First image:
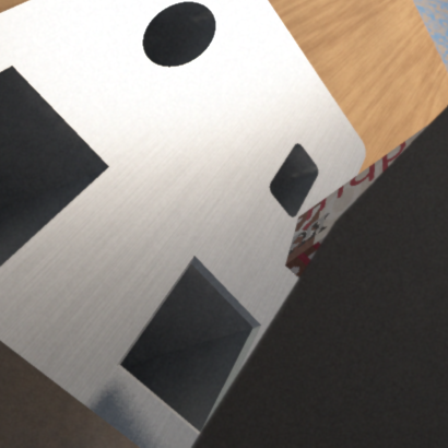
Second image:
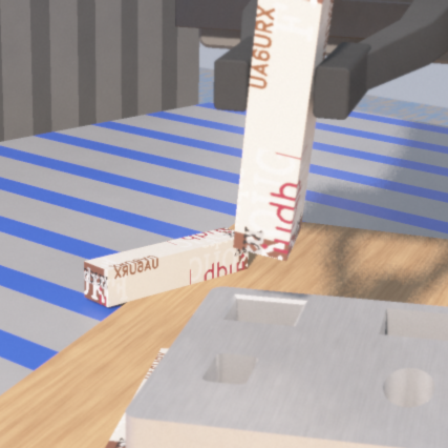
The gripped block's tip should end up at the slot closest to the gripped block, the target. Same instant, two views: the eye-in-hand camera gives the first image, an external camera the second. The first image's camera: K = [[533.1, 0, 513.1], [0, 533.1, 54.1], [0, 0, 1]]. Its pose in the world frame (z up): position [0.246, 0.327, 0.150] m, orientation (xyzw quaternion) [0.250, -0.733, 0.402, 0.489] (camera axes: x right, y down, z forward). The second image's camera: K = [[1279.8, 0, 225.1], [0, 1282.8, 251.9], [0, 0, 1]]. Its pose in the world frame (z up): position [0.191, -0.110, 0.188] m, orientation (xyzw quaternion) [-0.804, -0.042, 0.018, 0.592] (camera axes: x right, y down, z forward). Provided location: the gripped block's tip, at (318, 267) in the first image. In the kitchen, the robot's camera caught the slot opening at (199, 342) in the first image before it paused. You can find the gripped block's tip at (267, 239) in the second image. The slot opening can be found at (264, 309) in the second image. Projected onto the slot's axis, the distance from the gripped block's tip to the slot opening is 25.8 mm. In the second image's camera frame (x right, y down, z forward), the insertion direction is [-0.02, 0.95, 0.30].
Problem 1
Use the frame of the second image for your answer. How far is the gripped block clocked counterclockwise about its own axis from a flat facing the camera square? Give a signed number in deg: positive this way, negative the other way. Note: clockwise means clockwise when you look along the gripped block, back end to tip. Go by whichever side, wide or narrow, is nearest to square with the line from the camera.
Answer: -12
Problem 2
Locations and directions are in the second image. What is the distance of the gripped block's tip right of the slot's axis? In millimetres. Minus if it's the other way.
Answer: 0
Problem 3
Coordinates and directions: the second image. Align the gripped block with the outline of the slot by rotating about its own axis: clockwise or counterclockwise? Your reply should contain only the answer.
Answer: counterclockwise
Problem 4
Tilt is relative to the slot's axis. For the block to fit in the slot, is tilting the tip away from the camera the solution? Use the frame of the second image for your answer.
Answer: No
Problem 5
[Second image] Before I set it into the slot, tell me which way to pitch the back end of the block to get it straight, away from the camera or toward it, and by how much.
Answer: Away from the camera by 20°
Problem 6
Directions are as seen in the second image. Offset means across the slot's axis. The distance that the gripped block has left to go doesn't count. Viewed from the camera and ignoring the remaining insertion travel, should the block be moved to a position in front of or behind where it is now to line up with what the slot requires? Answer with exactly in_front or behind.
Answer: behind
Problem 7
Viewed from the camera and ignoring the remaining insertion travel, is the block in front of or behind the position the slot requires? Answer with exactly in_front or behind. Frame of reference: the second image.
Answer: in_front
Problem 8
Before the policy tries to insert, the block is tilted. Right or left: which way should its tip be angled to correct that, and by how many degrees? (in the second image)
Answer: Right, 4 degrees
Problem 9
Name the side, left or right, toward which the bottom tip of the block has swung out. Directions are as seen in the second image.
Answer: left
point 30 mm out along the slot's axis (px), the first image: (326, 304)
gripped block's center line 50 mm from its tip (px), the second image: (284, 96)
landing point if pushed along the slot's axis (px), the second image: (264, 319)
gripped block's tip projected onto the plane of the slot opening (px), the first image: (216, 299)
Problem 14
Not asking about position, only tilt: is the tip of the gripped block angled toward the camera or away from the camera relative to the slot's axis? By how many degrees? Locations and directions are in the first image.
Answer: toward, 10°
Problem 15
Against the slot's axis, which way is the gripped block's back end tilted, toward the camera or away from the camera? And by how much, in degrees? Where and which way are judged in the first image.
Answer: away, 10°
